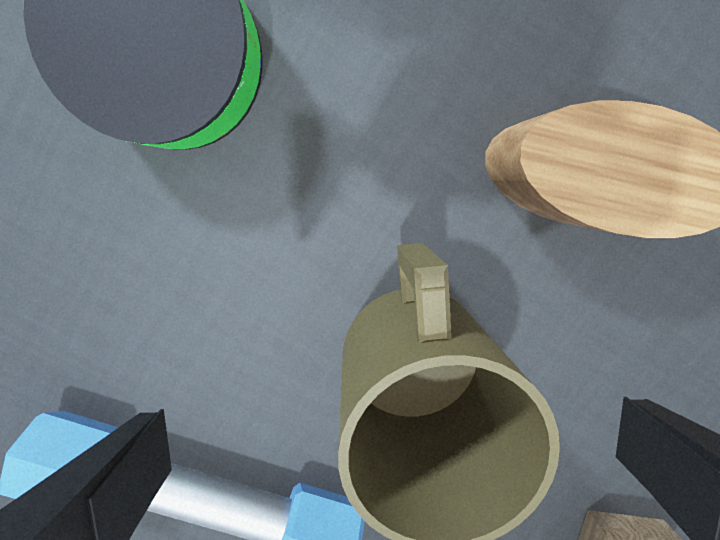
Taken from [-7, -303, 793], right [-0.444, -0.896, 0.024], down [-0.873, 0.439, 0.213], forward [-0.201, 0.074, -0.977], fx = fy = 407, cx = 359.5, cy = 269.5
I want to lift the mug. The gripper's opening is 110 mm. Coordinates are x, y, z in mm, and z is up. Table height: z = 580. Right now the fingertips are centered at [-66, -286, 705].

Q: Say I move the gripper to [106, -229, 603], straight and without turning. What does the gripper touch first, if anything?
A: The can
